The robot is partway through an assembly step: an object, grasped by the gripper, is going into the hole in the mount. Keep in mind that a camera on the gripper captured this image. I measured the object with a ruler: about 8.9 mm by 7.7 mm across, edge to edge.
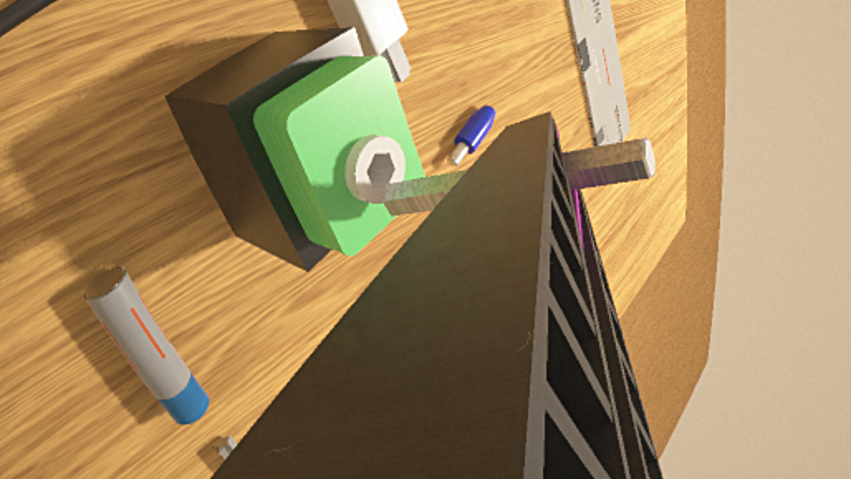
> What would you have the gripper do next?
Swing the object's back end 18° toward the bottom of the picture and 3° toward the viewer, pivoting on its tip. Roll it 2° clockwise, as seen from its back end. Shift the object 6.1 mm toward the top of the picture and 3.6 mm toward the viewer. Then slide it straight in.
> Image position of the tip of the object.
(392, 199)
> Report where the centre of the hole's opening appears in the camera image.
(381, 170)
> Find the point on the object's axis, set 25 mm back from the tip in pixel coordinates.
(479, 185)
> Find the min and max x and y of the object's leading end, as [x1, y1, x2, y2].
[382, 184, 401, 213]
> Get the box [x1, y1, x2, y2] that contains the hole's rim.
[367, 152, 394, 188]
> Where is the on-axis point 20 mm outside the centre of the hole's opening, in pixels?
(443, 183)
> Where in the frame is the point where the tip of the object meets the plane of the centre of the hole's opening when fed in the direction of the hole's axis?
(385, 197)
